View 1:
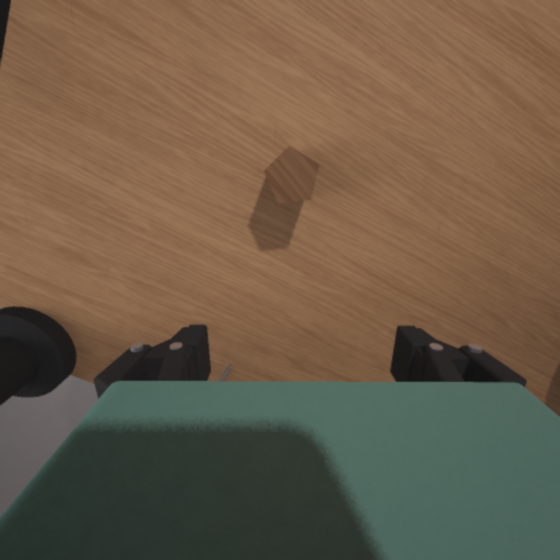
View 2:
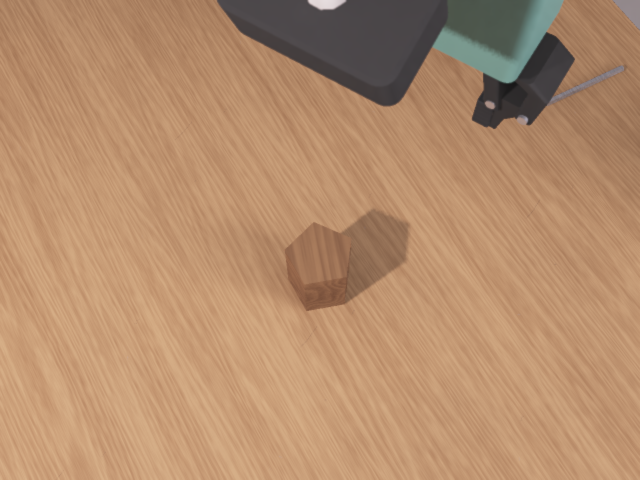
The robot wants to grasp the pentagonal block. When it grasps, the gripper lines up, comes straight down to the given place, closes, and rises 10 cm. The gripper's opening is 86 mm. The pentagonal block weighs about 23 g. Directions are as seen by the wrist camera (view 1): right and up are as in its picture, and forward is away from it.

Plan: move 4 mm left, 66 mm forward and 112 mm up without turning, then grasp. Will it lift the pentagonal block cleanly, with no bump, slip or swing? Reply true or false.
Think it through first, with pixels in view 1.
Open fingertips: (227, 166) and (349, 166)
Their height above the table: 26 mm
Way in: clear.
The fingers overlap it by 19 mm from their tips.
Width at the pads: 35 mm
Once gripped, the pads press on it head-on.
Weight: about 23 g
Center of mass: (291, 177), 7 mm horizontally from the middle of where it's gripped
The pads can hold that.
Answer: true
